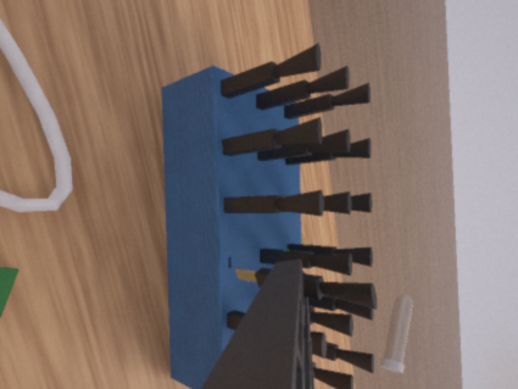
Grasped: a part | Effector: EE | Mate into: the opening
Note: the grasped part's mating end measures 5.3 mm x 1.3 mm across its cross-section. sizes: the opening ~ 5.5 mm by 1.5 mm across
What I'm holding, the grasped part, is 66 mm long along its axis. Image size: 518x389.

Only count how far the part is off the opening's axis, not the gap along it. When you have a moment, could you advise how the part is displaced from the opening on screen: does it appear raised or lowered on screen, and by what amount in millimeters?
Lowered, 4.6 mm
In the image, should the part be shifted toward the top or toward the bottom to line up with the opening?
Toward the top
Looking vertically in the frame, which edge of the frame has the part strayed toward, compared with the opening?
The bottom edge
